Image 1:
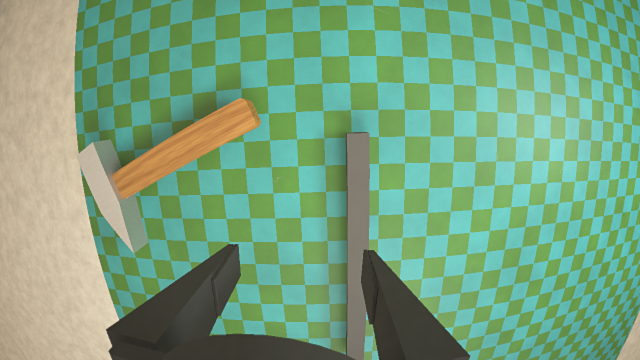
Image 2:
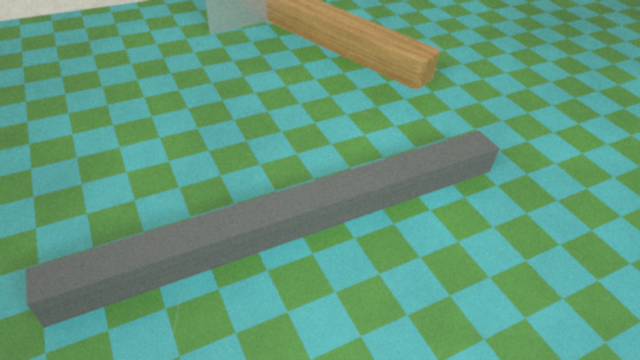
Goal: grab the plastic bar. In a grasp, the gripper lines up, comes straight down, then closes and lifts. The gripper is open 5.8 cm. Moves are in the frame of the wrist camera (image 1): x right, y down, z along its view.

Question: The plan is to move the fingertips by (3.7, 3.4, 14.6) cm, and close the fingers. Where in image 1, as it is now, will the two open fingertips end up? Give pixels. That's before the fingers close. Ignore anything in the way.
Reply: (318, 256) and (379, 257)

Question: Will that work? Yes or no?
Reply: Yes

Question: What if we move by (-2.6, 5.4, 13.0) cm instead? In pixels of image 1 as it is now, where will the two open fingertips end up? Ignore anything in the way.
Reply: (250, 279) and (313, 283)

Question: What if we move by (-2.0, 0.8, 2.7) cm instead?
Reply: (219, 260) and (319, 267)

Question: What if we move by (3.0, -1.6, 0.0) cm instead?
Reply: (302, 229) and (425, 231)

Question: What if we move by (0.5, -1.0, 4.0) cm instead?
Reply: (263, 227) and (361, 231)

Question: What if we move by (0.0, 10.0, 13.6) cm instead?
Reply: (280, 322) and (340, 324)

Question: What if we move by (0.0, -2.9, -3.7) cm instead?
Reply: (211, 207) and (377, 213)
